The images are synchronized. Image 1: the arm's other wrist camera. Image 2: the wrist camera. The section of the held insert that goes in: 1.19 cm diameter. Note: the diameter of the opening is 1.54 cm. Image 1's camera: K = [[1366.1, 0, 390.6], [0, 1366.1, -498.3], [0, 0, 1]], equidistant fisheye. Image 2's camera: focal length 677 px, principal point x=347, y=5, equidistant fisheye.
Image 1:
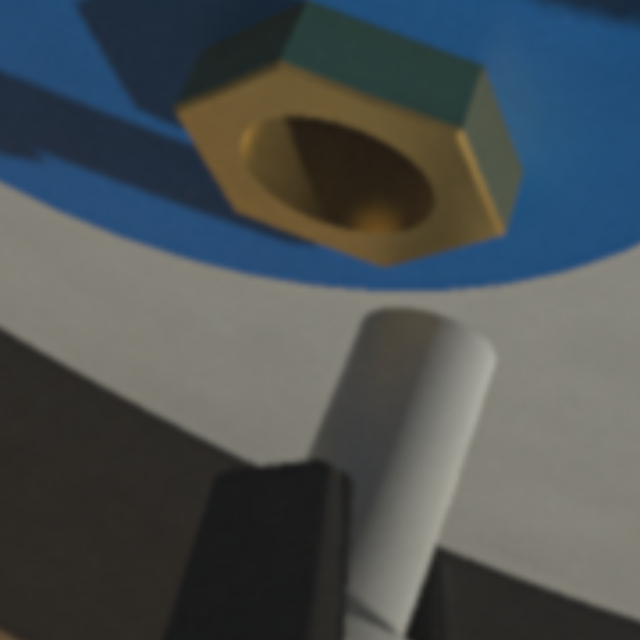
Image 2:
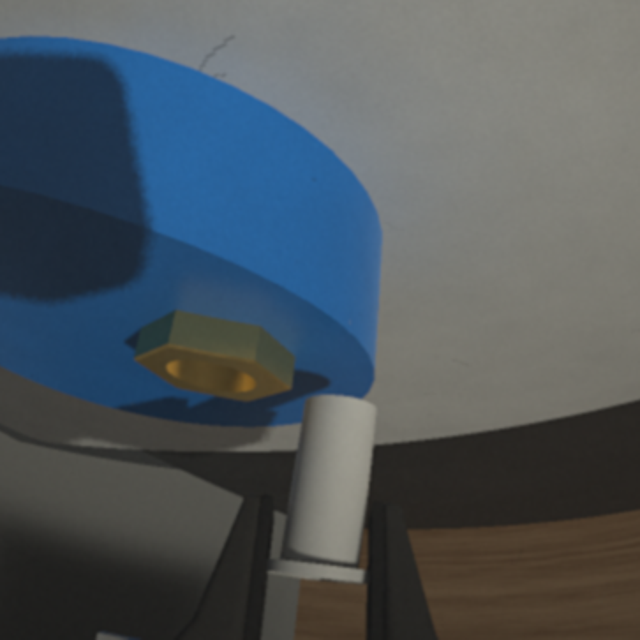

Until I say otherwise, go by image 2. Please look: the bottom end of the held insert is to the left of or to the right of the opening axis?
Right

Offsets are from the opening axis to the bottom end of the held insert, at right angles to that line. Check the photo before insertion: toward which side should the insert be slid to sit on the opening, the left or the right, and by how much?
The left, 21.9 mm

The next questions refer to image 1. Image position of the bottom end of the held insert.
x=427, y=343

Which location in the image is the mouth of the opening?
x=336, y=177

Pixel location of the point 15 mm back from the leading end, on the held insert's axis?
x=373, y=492

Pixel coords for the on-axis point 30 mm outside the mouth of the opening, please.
x=191, y=524

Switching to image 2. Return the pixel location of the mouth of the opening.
x=211, y=377

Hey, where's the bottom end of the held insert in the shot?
x=340, y=406

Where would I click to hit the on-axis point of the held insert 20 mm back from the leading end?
x=325, y=519

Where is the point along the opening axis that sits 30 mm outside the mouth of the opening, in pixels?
x=180, y=545

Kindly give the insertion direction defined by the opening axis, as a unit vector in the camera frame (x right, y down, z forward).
[0.08, -0.63, 0.77]

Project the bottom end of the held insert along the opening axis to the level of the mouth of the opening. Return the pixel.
x=341, y=393

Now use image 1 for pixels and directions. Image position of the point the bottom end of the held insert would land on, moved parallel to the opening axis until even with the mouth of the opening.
x=434, y=321
